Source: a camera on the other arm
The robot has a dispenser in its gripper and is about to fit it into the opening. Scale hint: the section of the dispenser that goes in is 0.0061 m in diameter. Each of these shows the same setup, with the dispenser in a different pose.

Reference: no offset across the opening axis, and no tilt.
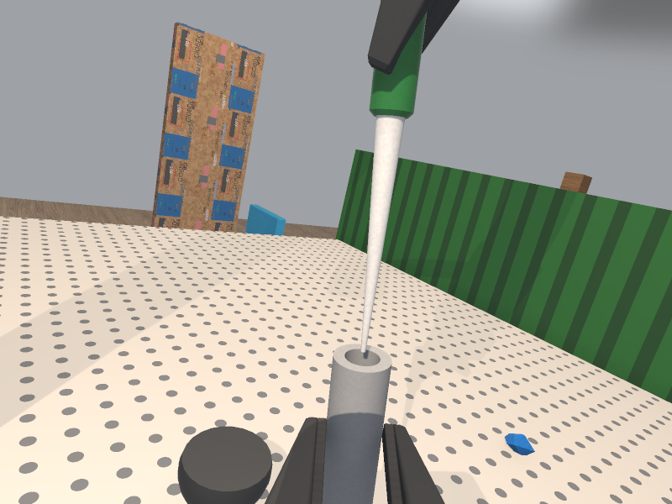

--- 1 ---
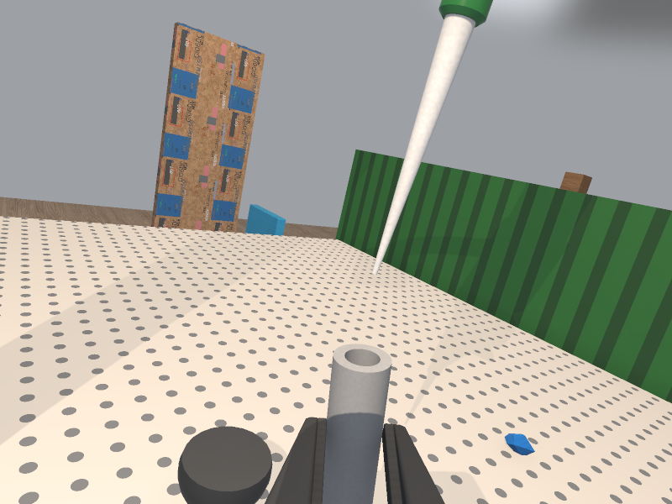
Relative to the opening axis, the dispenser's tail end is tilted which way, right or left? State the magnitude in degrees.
right, 11.4°

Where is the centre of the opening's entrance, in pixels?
[362, 357]

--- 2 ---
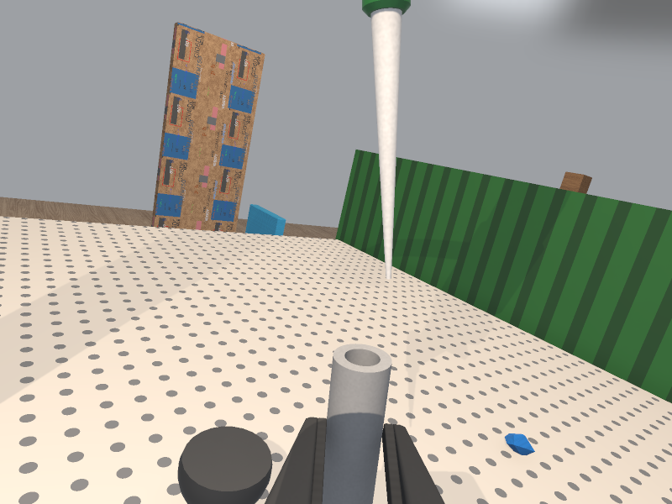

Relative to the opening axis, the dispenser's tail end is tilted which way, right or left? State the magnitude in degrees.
left, 7.4°

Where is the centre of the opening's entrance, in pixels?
[362, 357]

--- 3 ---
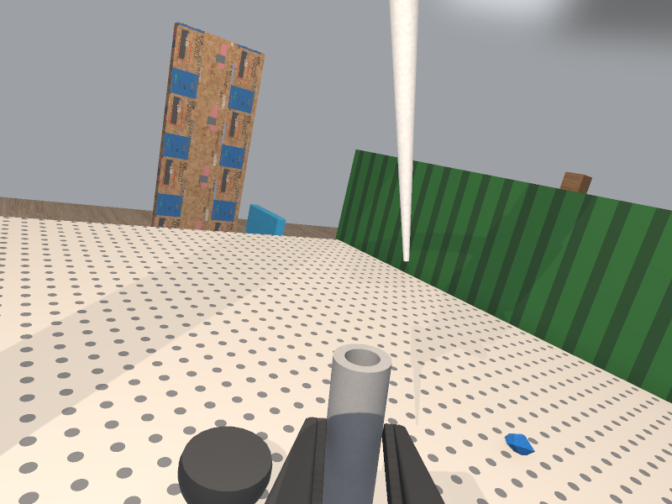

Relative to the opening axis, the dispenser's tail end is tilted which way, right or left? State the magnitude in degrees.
left, 8.0°

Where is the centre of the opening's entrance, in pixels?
[362, 357]

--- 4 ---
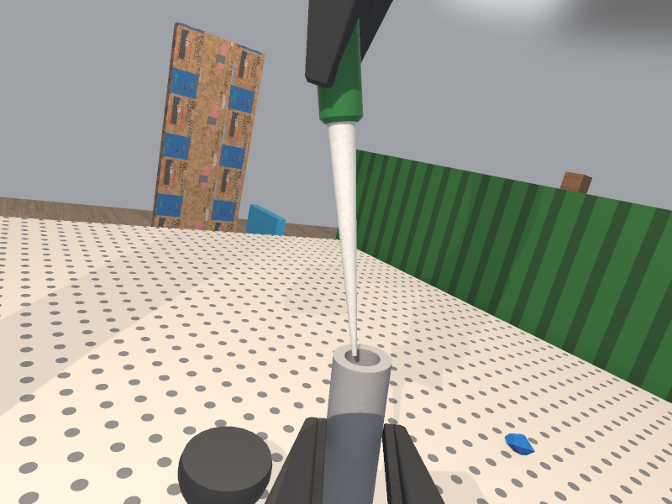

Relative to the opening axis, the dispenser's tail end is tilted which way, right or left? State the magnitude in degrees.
left, 8.8°

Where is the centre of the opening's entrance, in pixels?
[362, 357]

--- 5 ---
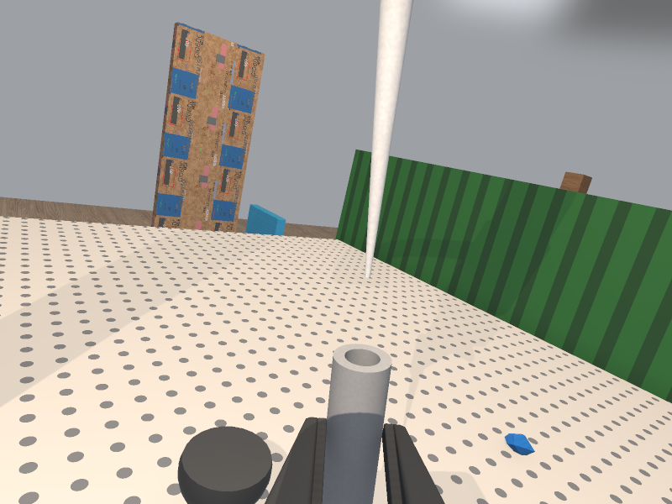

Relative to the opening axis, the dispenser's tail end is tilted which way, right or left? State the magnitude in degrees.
left, 0.4°

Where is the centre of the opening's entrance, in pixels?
[362, 357]

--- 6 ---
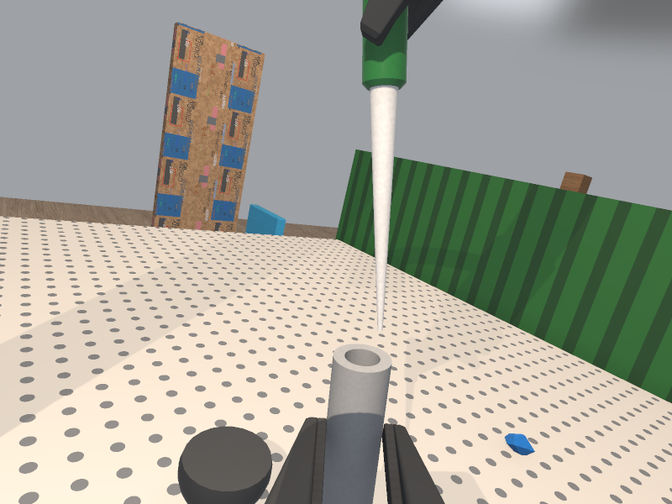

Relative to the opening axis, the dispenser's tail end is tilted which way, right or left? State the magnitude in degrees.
left, 5.9°

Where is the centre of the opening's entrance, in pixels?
[362, 357]

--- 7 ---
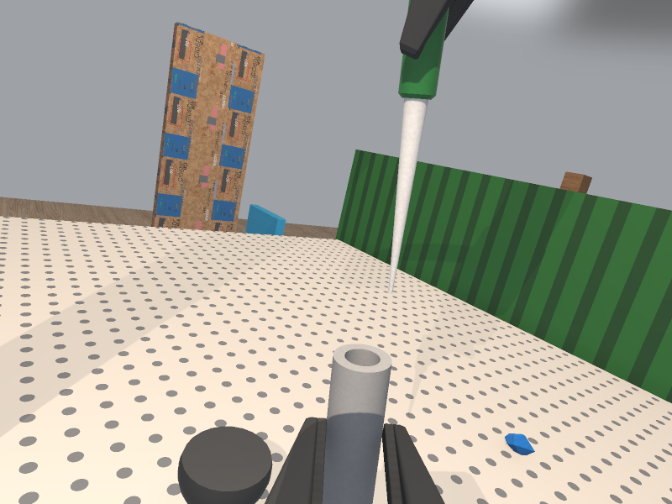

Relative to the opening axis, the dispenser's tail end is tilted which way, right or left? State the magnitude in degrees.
0.0°

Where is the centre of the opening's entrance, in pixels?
[362, 357]
